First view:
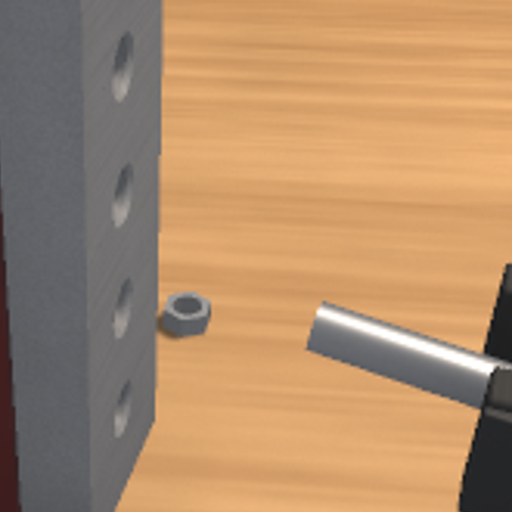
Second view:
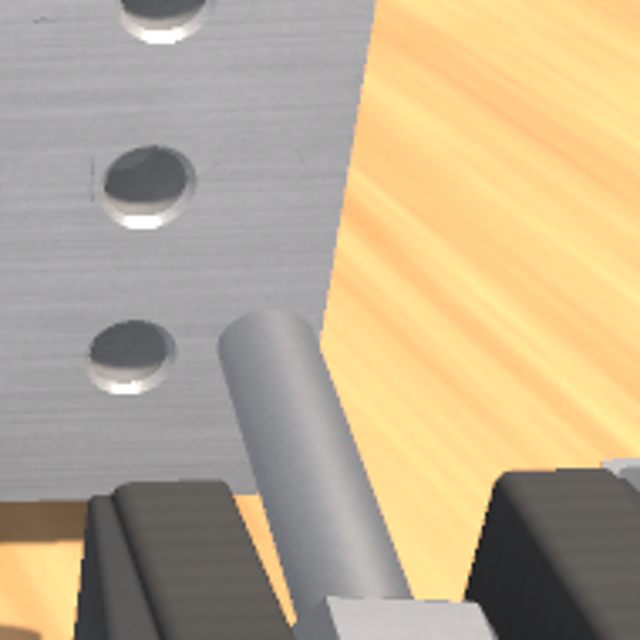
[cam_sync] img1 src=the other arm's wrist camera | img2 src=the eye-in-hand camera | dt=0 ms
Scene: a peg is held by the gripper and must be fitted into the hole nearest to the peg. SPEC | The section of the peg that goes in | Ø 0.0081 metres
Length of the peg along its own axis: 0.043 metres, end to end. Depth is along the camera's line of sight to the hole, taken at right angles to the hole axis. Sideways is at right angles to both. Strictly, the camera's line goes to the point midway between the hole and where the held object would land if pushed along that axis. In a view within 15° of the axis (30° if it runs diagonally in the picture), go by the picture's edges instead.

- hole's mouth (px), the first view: [123, 308]
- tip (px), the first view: [315, 325]
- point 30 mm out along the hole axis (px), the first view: [306, 344]
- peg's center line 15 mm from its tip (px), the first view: [408, 357]
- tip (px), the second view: [266, 345]
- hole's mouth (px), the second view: [147, 187]
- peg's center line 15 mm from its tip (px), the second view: [310, 476]
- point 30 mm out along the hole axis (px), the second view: [240, 364]
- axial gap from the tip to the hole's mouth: 31 mm
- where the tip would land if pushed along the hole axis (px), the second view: [165, 164]
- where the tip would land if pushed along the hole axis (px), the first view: [126, 289]
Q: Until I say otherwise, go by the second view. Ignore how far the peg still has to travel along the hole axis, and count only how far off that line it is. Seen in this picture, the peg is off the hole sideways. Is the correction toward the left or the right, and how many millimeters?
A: Toward the left, 3 mm
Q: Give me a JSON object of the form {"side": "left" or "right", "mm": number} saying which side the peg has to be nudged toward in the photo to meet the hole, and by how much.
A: {"side": "left", "mm": 3}
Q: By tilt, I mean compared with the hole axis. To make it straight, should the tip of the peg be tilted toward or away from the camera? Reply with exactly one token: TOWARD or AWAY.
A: AWAY
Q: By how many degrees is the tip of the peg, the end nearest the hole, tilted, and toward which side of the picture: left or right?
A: 7° to the right
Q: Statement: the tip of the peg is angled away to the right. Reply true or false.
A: true
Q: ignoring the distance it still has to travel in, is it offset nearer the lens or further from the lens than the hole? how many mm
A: nearer the lens, 2 mm
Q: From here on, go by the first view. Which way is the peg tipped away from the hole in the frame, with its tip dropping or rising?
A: rising
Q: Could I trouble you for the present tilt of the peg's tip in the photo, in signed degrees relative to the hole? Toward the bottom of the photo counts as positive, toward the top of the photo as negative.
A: -8°
